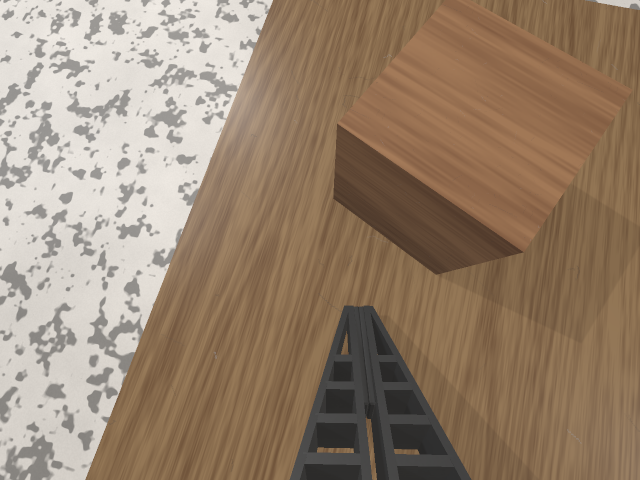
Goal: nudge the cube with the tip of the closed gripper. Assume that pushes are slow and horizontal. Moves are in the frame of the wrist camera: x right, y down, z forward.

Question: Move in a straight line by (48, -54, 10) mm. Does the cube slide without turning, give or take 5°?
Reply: No
